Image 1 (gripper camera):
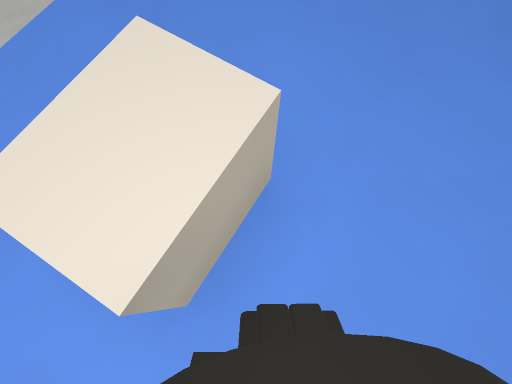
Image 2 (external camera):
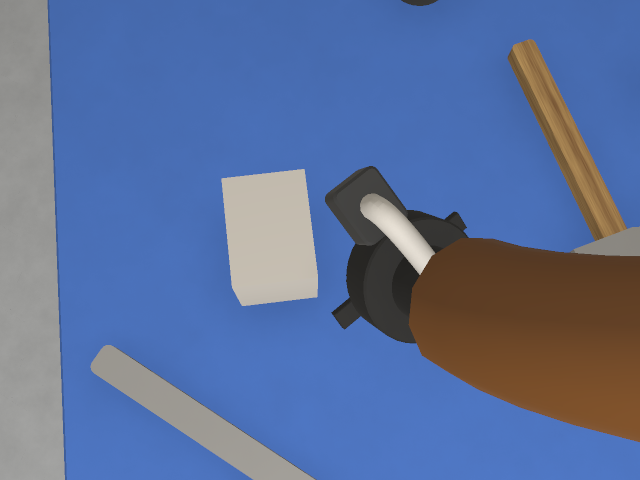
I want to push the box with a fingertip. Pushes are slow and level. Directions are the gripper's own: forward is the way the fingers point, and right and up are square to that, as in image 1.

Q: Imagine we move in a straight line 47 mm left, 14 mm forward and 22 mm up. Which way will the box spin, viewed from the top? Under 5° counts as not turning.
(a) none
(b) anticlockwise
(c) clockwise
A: c

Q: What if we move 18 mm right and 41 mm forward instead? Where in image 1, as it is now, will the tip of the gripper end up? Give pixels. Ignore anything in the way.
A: [317, 265]

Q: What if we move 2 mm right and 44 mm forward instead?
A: [282, 262]

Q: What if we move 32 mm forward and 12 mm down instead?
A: [279, 300]

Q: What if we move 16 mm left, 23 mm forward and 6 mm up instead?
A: [240, 274]
